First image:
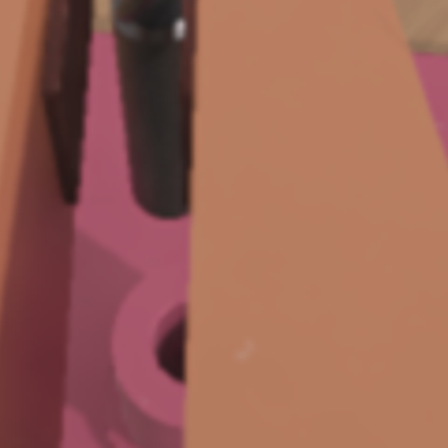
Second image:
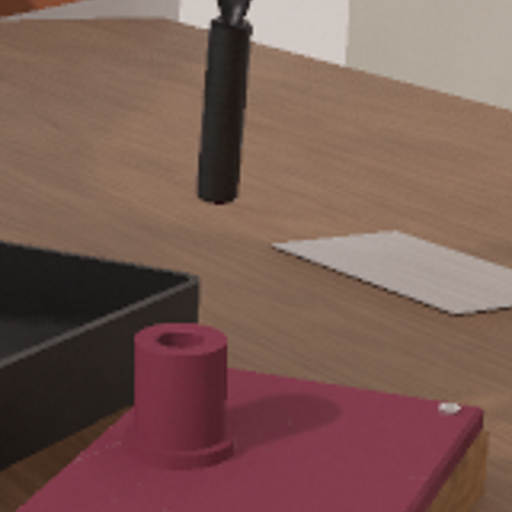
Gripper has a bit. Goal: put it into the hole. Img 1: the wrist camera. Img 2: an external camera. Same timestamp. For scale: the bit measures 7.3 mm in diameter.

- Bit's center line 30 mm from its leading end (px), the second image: (230, 28)
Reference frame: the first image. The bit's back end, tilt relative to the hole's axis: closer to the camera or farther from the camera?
Farther
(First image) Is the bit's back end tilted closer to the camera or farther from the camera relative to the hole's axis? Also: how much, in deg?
Farther, 4°
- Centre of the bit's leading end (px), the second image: (216, 199)
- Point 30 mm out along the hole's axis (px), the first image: (189, 231)
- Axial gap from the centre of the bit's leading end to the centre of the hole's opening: 26.1 mm
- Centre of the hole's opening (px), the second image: (180, 338)
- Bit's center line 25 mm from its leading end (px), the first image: (159, 41)
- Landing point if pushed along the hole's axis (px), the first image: (175, 285)
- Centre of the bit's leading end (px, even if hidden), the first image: (170, 186)
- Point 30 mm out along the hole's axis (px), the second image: (182, 177)
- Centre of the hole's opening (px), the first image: (192, 341)
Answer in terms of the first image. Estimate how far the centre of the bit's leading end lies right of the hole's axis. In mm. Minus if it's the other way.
-1.6
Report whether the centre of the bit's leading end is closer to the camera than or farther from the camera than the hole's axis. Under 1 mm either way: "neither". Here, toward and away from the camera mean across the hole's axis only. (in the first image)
Farther
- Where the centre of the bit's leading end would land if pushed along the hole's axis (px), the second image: (214, 339)
